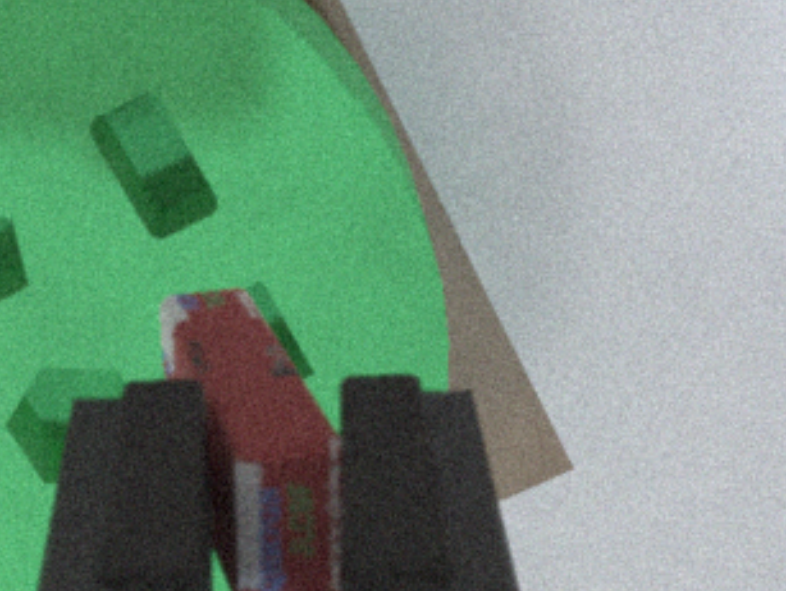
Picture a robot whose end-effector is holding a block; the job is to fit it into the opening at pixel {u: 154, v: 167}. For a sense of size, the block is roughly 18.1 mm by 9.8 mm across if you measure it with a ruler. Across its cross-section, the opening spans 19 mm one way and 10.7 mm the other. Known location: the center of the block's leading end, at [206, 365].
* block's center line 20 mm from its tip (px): [247, 445]
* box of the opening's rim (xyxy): [84, 87, 223, 243]
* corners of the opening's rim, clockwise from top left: [84, 124], [154, 87], [223, 209], [154, 243]
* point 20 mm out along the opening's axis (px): [144, 216]
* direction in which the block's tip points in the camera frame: [-0.24, -0.40, 0.89]
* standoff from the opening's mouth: 45.8 mm
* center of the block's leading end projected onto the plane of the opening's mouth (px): [217, 224]
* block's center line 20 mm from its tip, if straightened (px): [199, 451]
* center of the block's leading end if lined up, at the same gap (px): [127, 296]
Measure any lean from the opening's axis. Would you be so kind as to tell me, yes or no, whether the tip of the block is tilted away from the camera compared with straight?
Yes
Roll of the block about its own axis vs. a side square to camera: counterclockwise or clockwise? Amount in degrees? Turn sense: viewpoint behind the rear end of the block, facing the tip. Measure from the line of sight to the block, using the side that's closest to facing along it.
clockwise, 22°
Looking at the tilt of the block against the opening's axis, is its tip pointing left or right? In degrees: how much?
left, 13°
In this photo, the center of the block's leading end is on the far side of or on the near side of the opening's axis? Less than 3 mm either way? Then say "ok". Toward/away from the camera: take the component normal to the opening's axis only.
far side
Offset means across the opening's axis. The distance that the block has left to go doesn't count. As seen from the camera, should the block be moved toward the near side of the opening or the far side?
near
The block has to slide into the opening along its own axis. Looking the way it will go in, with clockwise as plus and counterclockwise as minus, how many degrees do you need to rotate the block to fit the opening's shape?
-26°
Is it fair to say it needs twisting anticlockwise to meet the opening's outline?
Yes
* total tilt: 13°
